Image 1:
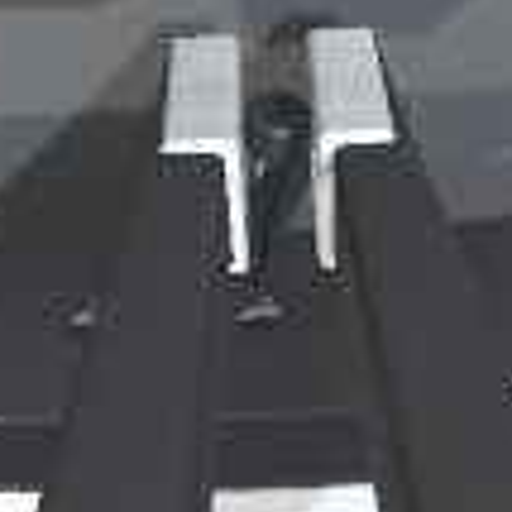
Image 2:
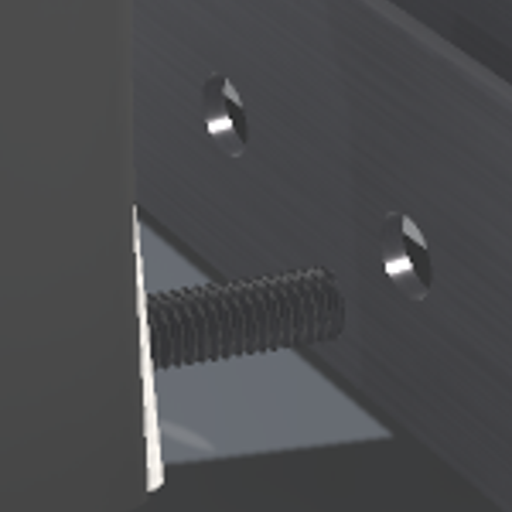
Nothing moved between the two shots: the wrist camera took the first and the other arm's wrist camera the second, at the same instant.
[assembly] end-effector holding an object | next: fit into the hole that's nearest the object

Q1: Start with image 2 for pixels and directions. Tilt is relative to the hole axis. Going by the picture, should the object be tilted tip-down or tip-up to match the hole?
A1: tip-up

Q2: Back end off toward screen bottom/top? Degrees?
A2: Toward screen top, 8°

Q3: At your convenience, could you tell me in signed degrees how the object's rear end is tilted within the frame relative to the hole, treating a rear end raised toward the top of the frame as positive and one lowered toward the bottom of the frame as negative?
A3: +8°

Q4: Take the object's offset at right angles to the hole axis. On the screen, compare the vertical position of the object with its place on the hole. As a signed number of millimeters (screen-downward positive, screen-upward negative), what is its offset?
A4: +1.6 mm

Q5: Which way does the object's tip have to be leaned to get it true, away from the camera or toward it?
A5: Away

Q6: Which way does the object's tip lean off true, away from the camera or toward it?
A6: Toward
